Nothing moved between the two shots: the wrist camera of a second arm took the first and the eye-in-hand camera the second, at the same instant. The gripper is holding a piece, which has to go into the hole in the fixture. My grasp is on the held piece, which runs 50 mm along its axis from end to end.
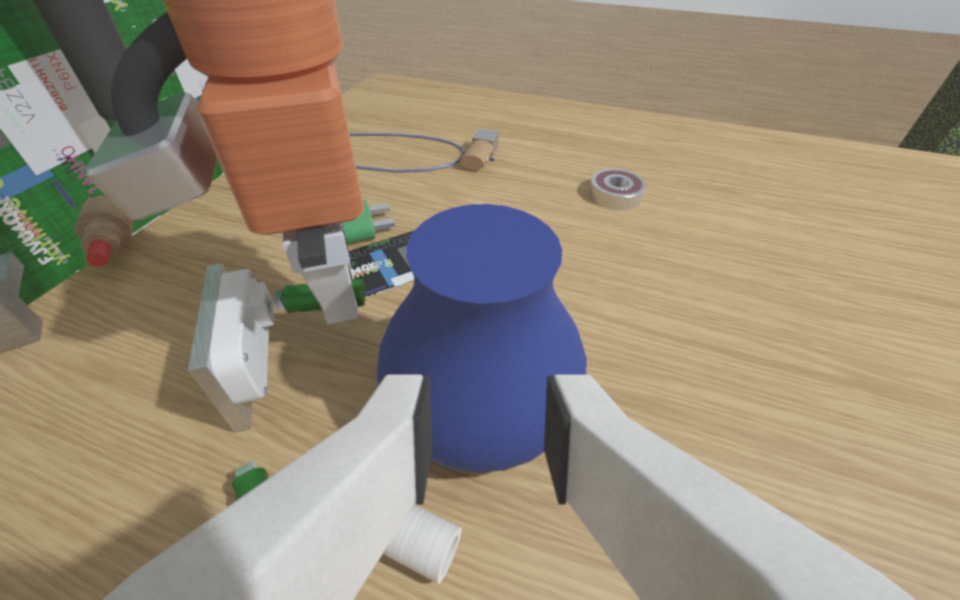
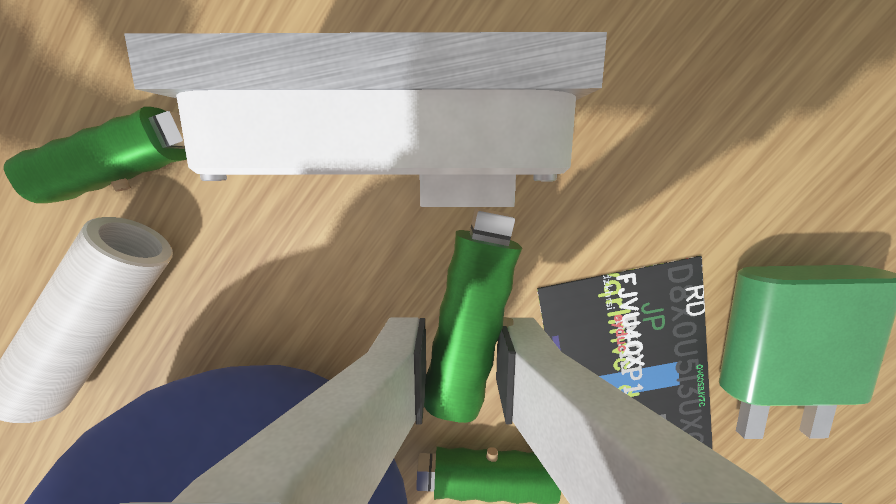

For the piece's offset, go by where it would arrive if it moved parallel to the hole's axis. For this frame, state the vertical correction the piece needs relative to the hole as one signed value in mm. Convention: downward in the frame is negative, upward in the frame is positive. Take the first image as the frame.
-1 mm
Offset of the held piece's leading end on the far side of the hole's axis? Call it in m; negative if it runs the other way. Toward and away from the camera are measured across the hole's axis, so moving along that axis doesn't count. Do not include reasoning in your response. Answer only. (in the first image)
0.008
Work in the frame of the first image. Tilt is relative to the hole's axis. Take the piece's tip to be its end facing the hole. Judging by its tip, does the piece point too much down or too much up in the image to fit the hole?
up
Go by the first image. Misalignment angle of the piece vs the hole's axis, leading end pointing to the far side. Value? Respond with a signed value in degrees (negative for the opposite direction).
10
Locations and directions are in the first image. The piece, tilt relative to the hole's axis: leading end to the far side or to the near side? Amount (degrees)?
far side, 10°
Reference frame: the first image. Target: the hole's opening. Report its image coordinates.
(268, 303)
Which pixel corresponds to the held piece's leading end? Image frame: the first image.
(276, 300)
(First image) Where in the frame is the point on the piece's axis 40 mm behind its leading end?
(345, 294)
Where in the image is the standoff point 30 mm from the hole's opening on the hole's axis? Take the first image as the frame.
(323, 292)
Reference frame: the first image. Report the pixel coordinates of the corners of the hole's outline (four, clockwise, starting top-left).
(266, 292), (271, 303), (270, 314), (265, 303)
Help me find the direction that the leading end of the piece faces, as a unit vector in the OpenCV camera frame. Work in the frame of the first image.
[-1.00, 0.08, -0.04]
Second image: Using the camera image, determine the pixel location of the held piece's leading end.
(494, 212)
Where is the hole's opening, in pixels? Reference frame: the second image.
(465, 201)
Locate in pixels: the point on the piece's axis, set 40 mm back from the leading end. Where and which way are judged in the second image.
(458, 368)
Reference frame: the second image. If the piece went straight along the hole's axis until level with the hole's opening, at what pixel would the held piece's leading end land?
(494, 199)
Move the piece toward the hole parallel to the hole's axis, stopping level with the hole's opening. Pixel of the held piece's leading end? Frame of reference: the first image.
(271, 301)
